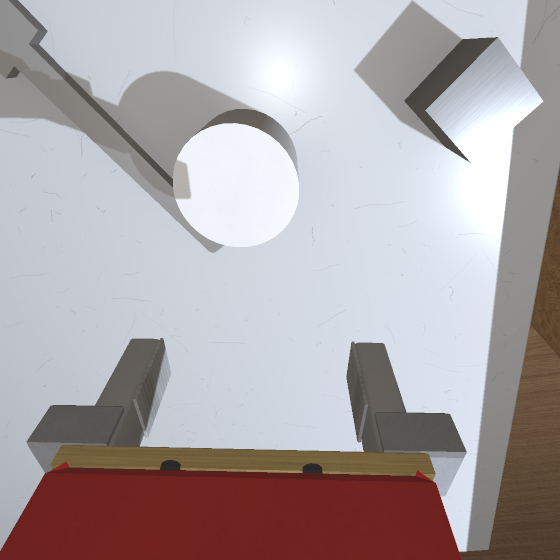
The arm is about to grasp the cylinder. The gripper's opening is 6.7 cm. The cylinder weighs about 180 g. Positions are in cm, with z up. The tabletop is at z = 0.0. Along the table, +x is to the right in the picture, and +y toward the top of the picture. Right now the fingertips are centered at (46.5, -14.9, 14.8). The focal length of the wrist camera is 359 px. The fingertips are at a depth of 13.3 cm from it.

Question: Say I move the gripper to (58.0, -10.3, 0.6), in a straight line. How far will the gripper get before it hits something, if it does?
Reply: All the way
